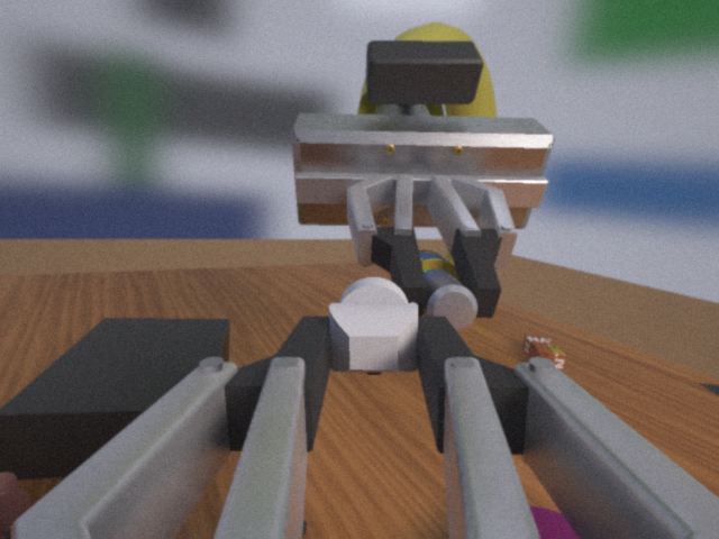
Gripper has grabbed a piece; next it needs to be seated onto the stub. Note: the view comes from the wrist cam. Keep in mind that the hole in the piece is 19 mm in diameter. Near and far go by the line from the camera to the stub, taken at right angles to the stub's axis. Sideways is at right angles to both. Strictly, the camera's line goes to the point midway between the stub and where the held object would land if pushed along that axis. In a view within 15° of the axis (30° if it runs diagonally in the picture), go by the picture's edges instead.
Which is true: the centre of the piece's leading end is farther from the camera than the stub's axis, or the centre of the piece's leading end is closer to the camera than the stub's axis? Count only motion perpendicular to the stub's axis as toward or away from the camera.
Closer
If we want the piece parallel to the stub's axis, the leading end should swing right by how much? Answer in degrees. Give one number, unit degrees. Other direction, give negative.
-4
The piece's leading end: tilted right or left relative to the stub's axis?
Right
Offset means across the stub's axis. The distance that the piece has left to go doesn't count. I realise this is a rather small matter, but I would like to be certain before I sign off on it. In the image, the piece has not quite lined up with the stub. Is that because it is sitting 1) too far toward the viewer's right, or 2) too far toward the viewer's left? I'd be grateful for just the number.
2
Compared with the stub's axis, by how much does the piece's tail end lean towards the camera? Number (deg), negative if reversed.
-1
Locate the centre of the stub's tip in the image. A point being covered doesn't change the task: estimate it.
(453, 311)
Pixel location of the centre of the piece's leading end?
(373, 311)
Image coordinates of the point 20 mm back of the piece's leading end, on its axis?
(373, 334)
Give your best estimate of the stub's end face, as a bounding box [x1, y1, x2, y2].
[433, 291, 473, 330]
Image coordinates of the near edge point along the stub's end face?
(444, 294)
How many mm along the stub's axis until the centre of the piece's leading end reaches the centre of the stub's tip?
3.3 mm
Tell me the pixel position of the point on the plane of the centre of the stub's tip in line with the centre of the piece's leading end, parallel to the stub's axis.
(372, 308)
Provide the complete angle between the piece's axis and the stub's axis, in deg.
4
